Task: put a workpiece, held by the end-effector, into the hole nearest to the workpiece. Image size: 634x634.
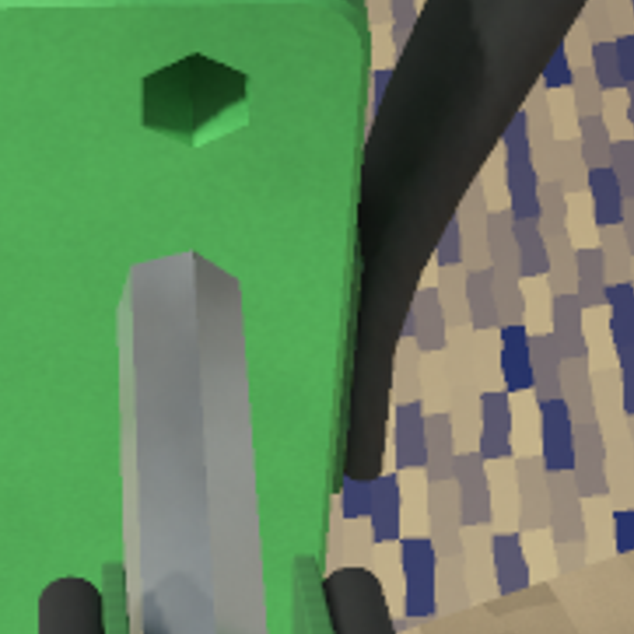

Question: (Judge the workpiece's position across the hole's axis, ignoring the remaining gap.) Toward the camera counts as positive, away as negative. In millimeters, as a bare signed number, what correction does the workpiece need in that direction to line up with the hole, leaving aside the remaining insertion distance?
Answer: 1.6

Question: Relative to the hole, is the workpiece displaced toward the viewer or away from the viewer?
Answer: Away from the viewer

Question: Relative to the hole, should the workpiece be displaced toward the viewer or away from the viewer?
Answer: Toward the viewer

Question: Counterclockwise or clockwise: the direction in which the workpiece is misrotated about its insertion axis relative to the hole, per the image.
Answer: clockwise

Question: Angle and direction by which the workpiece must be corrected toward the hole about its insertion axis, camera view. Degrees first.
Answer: 12° counterclockwise

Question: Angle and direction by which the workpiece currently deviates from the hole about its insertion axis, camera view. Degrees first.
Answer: 12° clockwise

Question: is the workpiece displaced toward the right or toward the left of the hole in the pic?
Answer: toward the left

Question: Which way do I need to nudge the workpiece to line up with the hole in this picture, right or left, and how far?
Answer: Right, 2.0 mm
